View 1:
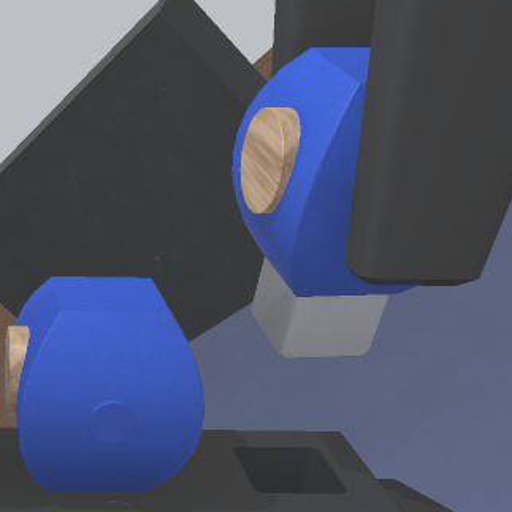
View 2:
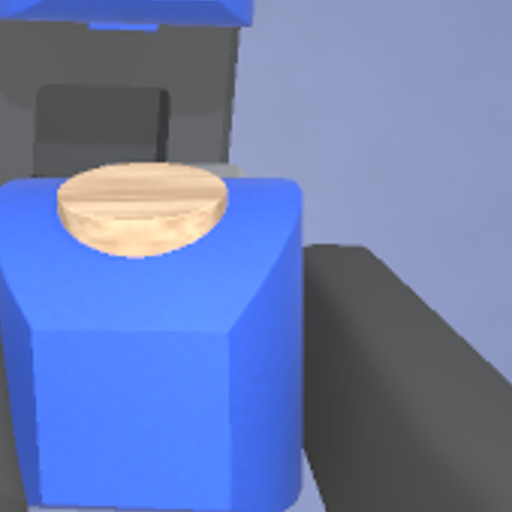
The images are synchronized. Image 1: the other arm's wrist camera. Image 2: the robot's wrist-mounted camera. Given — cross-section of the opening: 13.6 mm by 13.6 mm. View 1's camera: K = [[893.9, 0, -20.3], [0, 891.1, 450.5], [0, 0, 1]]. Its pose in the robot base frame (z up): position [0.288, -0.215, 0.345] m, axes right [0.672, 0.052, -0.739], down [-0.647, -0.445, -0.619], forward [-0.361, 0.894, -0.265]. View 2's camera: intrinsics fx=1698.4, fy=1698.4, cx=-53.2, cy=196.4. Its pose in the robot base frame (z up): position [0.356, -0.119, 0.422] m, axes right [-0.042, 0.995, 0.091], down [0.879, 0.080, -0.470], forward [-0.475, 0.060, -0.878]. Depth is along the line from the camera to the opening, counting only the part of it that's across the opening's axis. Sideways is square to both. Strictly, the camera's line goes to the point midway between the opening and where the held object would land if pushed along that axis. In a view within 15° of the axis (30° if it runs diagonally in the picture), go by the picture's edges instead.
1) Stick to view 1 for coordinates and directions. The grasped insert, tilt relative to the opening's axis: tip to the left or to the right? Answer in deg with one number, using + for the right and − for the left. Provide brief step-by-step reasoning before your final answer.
Tip at (306, 332)
20 mm back along its center line: (347, 201)
If it were straight, that would be at (337, 193)
The difference has a component of 12.0 px to the right
At about 8.04 px/mm, that's 12.0 / 8.04 = 1.5 mm
Its rear end leans asin(1.5 / 20) = 4° that way, so its tip points to the left
So: -4

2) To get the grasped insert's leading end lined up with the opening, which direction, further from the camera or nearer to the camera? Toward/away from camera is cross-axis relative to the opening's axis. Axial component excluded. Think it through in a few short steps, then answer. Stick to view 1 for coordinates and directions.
View 1: tip at (306, 332), opening at (288, 469)
View 2: tip at (172, 229), opening at (100, 149)
Let g be the gap along the axis, d the offset away from view 1's camera, and s the offset to the right in view 1
s ≈ -1.6 mm
In view 1 it looks 19.9 mm out along the axis: 0.88 g + 0.48 d = 19.9
In view 2 it looks 5.2 mm across the axis (right is positive): 0.81 d - 0.58 s = 5.2
Solving: g = 19.7 mm, d = 5.3 mm
So: Nearer

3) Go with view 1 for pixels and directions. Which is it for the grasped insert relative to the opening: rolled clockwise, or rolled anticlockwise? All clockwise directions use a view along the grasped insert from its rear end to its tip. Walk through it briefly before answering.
Across its tip, its midline runs from (265, 334) to (347, 331)
Matched to the opening, that would run from (264, 331) to (349, 333)
So it's rolled about 6° anticlockwise
So: Anticlockwise

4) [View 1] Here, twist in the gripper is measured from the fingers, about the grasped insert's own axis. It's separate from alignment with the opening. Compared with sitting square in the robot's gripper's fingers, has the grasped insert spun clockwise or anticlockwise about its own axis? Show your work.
Across its tip, its midline runs from (265, 334) to (347, 331)
Square in the fingers, that would run from (264, 331) to (349, 333)
So it's rolled about 6° anticlockwise
So: Anticlockwise

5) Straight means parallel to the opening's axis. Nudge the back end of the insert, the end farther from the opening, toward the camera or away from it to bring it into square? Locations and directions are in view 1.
Away from it

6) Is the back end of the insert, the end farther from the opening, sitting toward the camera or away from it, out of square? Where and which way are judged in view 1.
Toward the camera

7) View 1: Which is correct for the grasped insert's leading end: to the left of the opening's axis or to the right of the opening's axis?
Left

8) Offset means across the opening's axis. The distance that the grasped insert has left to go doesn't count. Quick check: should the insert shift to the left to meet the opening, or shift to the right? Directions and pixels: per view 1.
It should shift to the right.
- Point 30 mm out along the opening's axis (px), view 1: (331, 277)
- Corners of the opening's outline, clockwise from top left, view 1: (231, 446), (317, 447), (349, 493), (256, 493)
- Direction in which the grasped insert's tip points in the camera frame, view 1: [-0.03, 0.77, 0.64]
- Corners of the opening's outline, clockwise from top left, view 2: (36, 83), (171, 87), (162, 213), (30, 209)
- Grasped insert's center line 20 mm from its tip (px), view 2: (153, 320)
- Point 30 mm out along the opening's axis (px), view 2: (120, 264)
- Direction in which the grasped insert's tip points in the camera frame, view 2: [0.20, -0.35, 0.92]
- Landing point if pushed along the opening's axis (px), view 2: (153, 157)
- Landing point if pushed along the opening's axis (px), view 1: (281, 451)
